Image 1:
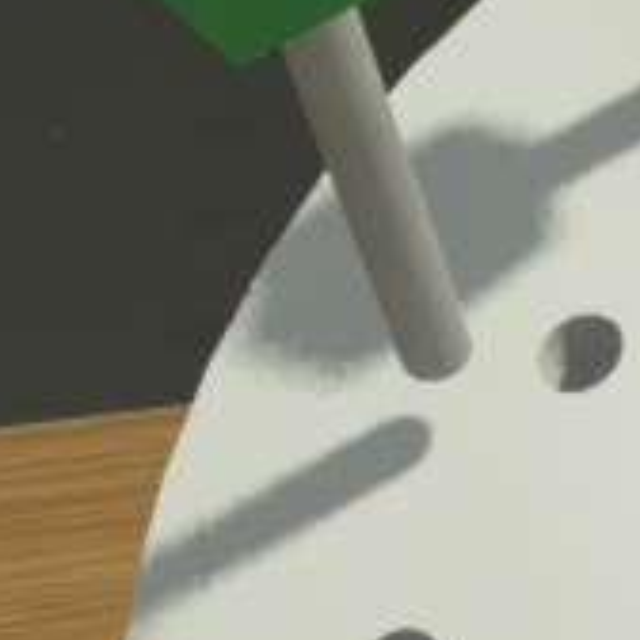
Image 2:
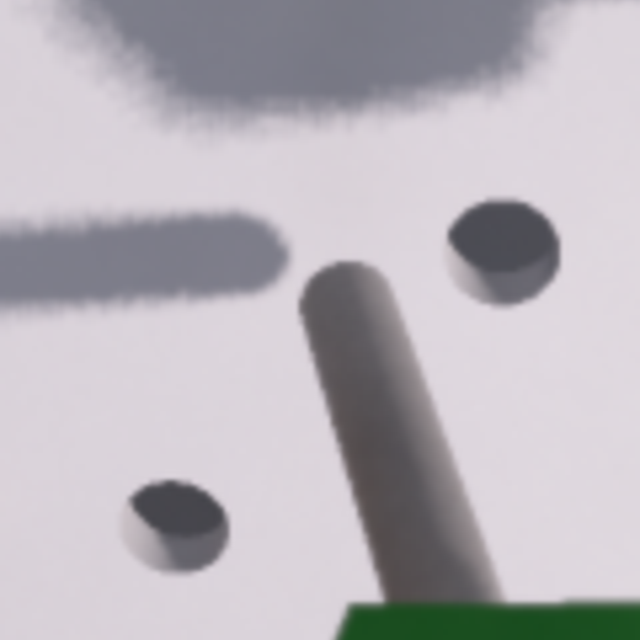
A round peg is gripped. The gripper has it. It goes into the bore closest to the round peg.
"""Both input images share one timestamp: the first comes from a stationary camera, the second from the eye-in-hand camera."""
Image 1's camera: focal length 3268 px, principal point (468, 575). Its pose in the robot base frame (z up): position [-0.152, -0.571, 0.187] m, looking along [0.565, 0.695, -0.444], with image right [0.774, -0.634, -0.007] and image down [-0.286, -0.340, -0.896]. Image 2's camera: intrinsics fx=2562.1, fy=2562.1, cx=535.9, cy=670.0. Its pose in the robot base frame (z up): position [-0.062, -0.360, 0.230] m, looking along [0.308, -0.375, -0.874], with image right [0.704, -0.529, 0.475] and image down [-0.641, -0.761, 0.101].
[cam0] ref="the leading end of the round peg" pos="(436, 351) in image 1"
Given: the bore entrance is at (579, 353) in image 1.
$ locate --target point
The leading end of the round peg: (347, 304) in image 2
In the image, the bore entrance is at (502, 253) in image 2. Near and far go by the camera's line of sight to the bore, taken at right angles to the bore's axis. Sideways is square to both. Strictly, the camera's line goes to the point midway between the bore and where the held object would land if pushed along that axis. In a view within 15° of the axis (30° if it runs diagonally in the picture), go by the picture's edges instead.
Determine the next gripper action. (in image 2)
Swing the round peg's tail end 11° left, pivoting on its leading end. Shift the round peg 9.0 mm right. Then push it straight in.
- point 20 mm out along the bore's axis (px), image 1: (478, 204)
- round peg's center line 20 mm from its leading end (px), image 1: (373, 177)
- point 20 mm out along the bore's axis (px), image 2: (503, 417)
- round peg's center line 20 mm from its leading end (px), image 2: (404, 478)
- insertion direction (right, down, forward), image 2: [-0.02, -0.57, 0.82]
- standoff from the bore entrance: 7.4 mm
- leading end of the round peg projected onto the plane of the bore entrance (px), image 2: (352, 248)
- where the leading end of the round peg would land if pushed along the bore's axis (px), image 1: (474, 402)
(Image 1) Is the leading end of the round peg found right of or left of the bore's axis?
left
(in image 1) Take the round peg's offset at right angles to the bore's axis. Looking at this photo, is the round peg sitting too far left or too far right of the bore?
It's sitting too far left.
